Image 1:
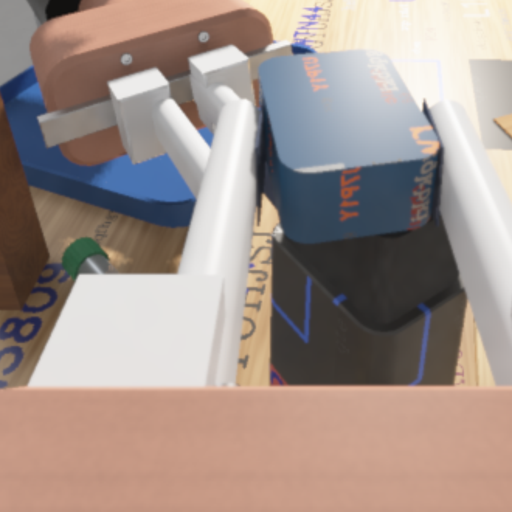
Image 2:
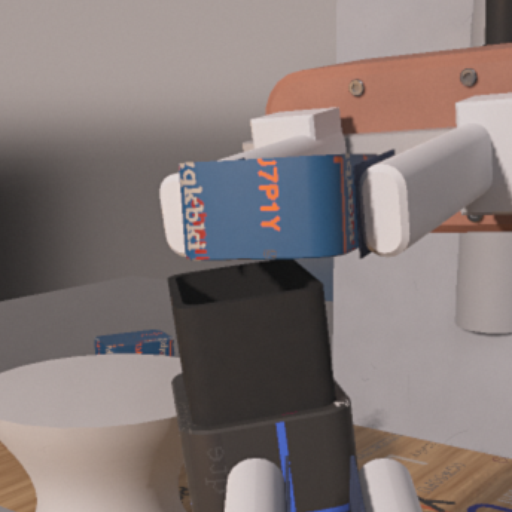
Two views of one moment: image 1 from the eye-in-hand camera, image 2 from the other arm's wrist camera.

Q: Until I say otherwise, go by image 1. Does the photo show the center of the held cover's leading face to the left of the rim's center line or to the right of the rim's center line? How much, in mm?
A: 8.9 mm left
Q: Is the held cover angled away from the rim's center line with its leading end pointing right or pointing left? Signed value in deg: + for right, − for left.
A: 1
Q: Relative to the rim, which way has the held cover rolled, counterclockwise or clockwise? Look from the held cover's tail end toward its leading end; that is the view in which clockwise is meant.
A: clockwise
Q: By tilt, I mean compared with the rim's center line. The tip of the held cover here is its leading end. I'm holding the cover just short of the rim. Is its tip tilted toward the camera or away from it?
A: Away from the camera.
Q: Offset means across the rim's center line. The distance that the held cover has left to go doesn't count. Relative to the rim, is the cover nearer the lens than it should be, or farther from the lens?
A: Nearer
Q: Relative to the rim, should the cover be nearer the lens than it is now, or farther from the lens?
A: Farther
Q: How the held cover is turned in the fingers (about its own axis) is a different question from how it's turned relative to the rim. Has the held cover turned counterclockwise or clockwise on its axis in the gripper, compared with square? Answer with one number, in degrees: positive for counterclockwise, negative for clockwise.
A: 11
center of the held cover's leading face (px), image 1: (338, 167)
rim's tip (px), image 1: (374, 173)
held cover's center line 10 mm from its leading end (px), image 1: (339, 134)
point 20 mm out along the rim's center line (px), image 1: (380, 104)
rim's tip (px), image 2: (239, 280)
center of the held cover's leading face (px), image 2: (288, 247)
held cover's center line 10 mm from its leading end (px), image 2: (286, 201)
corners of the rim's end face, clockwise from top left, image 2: (166, 275), (291, 256), (327, 287), (175, 311)
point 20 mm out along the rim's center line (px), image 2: (227, 189)
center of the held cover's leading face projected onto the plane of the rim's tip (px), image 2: (291, 273)
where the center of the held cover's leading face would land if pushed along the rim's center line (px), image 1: (337, 187)
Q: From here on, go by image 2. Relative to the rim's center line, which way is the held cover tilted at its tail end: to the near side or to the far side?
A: far side
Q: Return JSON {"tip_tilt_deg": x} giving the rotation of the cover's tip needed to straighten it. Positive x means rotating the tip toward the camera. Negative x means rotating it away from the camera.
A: {"tip_tilt_deg": -4}
